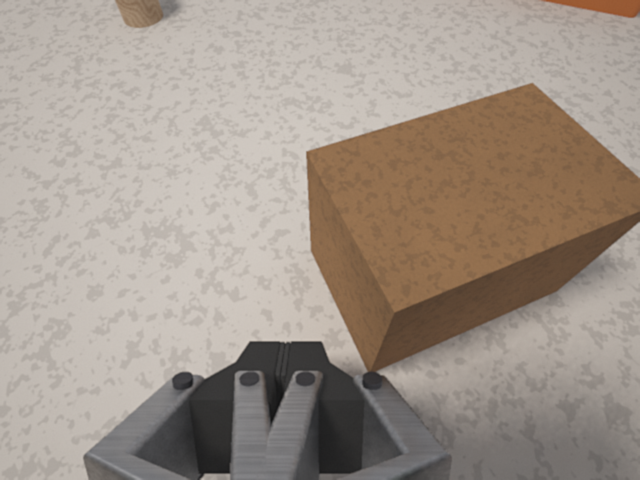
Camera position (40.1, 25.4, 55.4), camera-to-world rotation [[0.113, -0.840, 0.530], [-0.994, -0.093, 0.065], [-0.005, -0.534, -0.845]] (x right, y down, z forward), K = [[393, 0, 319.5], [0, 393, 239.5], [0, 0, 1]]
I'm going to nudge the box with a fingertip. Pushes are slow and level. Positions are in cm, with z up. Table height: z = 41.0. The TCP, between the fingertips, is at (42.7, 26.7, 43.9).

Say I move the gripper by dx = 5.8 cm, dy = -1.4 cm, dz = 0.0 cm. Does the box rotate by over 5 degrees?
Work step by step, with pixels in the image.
The push goes from (286, 373) to (351, 212).
In the image, it goes mostly up.
The center of mass is at (449, 231).
The push's line passes left of the center of mass.
Pushing up, left of the center of mass, turns it clockwise.
Answer: Yes

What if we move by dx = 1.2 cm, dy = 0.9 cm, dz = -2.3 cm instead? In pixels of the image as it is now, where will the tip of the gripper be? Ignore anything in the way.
(270, 352)

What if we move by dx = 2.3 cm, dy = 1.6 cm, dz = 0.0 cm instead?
(247, 295)

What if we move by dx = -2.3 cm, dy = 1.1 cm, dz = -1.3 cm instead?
(238, 464)

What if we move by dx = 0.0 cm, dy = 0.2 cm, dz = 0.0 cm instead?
(279, 372)

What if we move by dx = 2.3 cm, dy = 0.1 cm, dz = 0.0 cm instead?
(294, 298)
